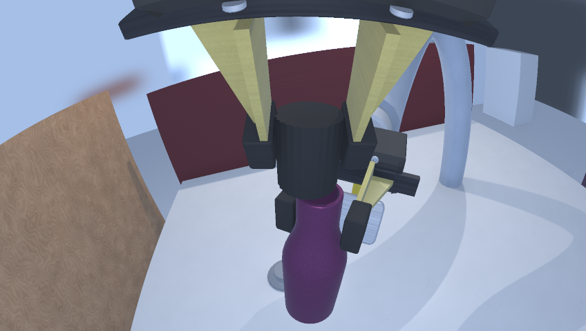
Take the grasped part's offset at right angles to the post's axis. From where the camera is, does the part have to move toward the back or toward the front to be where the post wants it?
front

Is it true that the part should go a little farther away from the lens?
No

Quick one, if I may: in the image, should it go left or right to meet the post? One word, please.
right

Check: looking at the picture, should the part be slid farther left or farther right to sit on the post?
Farther right

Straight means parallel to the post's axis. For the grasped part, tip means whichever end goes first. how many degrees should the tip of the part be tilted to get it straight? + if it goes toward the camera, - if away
+3°
